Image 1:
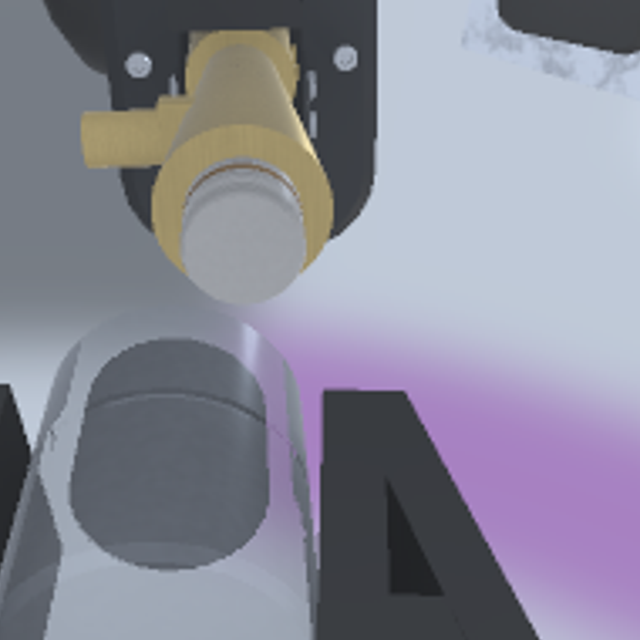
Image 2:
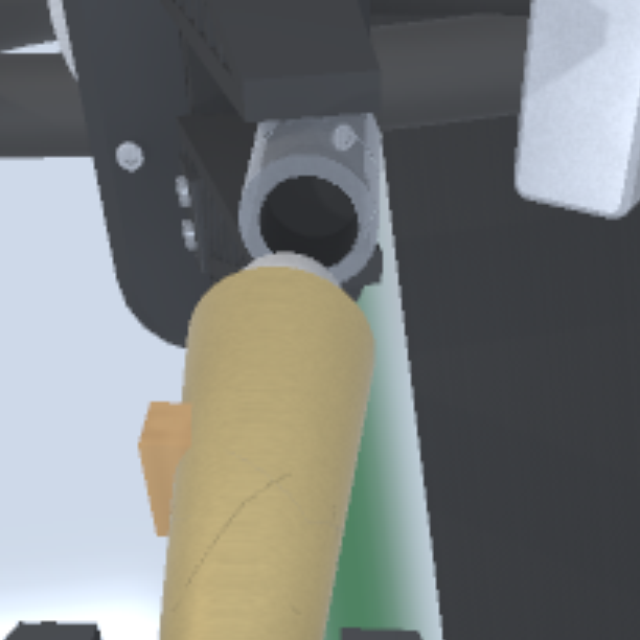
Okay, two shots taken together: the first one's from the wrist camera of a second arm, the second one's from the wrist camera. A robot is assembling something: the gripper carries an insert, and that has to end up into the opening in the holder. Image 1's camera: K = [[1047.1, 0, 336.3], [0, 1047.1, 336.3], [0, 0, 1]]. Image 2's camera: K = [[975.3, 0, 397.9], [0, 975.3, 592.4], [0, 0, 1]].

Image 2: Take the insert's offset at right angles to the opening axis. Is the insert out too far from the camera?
No

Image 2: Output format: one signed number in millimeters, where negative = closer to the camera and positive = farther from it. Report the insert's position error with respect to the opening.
-4.7

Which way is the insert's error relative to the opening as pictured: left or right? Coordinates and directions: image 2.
Left
